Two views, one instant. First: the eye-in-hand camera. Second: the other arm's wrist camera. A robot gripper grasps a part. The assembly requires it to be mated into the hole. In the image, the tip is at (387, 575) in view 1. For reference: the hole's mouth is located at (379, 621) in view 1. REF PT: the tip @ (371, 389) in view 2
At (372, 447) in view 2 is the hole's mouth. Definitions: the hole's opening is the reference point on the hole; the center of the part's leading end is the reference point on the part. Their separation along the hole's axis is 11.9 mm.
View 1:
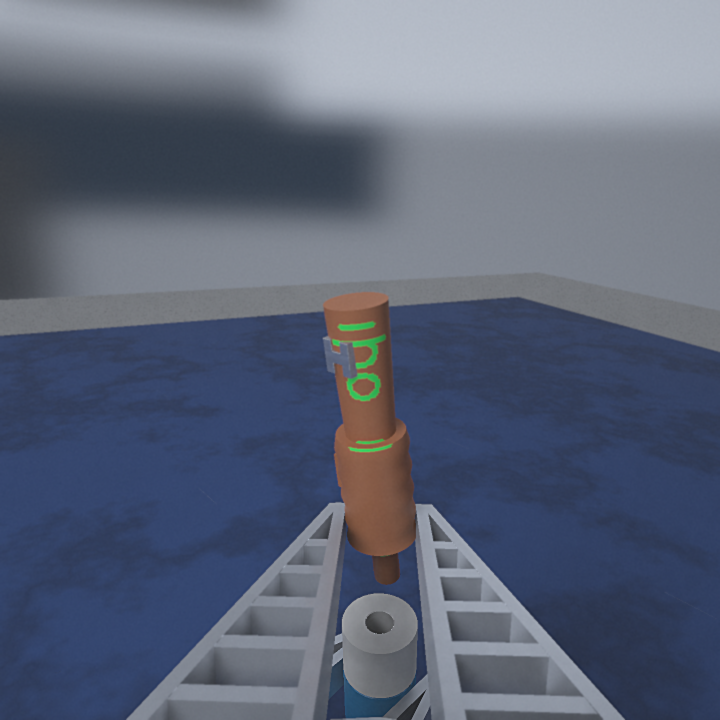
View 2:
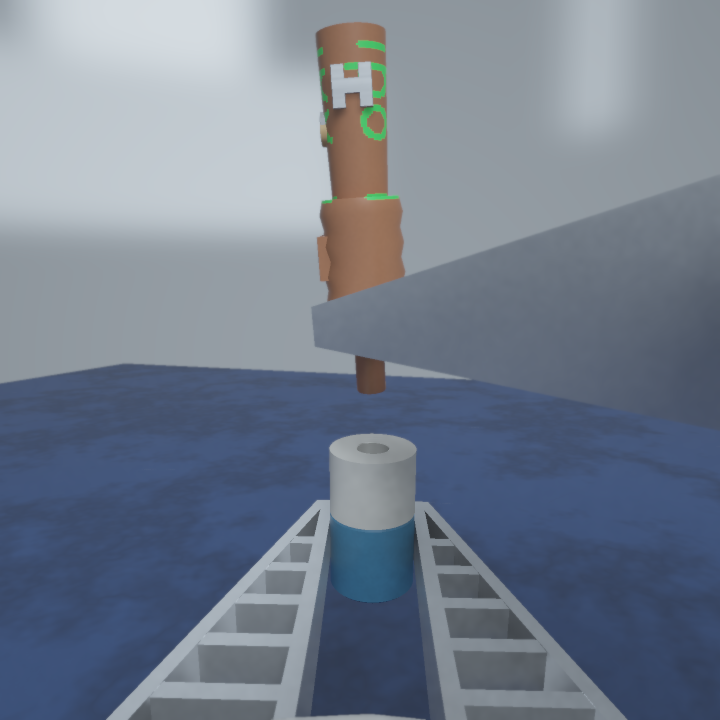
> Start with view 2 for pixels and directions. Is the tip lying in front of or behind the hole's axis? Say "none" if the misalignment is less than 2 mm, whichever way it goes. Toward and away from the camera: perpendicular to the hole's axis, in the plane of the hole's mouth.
behind

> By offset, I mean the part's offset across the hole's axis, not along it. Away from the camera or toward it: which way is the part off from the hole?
away

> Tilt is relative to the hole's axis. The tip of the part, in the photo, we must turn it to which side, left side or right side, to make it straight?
left

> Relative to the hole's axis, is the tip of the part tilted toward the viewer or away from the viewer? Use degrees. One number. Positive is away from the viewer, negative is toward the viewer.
+4

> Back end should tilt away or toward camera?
away
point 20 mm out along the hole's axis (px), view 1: (379, 556)
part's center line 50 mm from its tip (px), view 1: (365, 386)
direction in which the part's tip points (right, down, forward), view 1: [0.11, 0.93, 0.36]
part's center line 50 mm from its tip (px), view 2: (356, 142)
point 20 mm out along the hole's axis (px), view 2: (373, 355)
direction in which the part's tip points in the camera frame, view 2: [0.06, 0.96, 0.26]
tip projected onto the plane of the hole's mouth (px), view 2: (371, 442)
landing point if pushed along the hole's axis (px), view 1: (387, 613)
